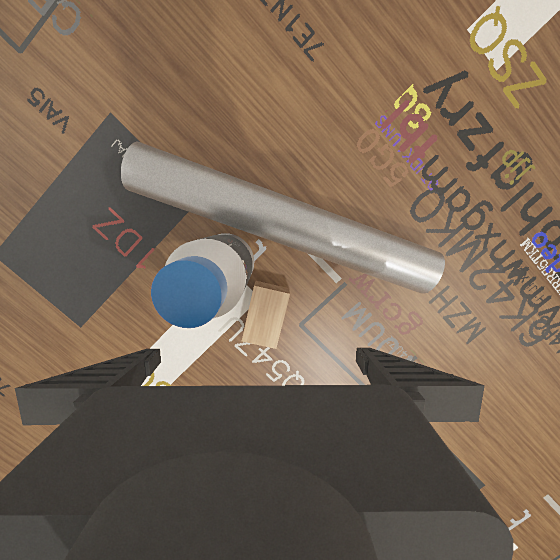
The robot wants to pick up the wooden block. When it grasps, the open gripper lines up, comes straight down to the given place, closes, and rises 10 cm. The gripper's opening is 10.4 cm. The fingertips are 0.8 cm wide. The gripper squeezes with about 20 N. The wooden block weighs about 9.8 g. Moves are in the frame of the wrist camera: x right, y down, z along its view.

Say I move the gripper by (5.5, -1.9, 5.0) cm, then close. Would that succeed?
No.

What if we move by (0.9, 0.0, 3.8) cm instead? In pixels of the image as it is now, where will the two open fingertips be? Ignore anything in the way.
(197, 340) and (354, 339)

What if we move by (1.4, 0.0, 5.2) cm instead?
(211, 336) and (356, 335)
